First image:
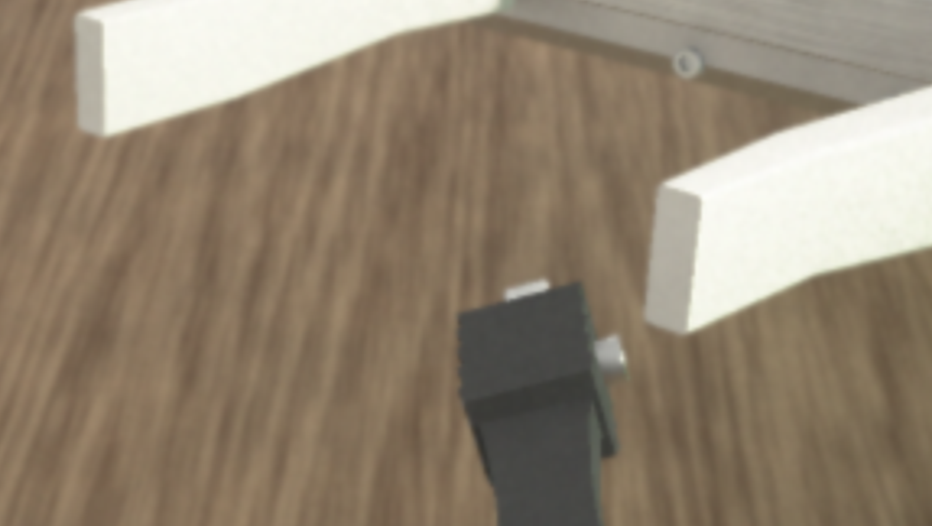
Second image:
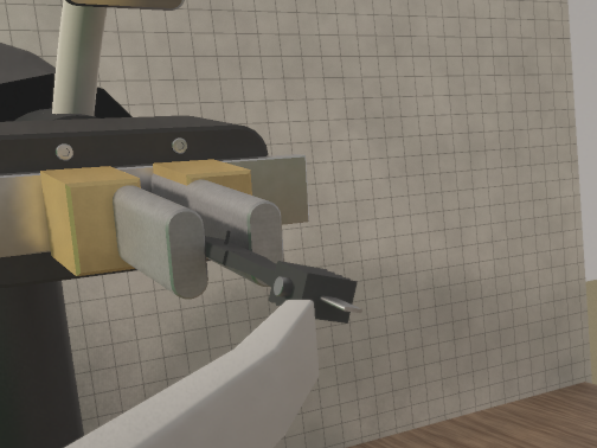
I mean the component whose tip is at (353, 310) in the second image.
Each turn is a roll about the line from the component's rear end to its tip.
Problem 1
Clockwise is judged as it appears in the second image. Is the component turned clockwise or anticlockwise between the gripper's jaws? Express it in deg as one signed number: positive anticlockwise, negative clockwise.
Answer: -17
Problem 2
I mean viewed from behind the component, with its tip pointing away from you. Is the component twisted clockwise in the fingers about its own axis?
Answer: No
